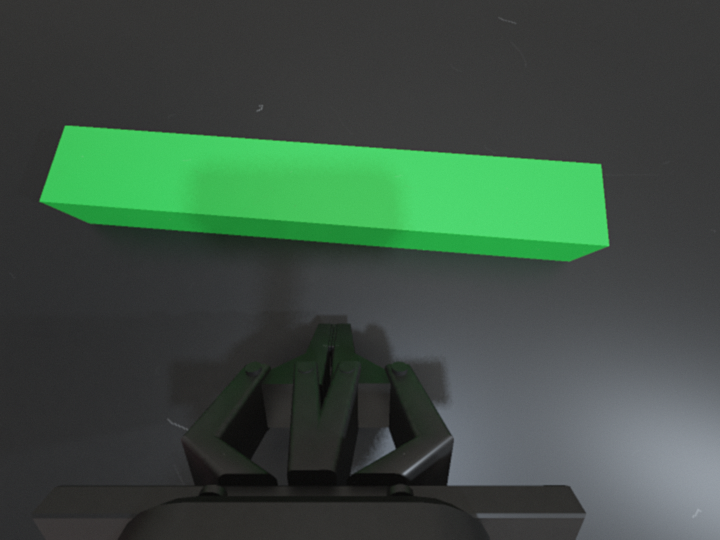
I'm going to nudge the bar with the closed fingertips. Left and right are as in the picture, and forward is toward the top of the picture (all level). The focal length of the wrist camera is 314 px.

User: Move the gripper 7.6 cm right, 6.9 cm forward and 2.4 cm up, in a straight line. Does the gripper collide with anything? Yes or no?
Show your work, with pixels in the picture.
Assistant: Path of the gripper's tip: [335, 342] to [544, 144]
Height above the table: 0.6 cm to 3.0 cm
After 5.1 cm, a finger hits the bar at [450, 233].
Answer: Yes
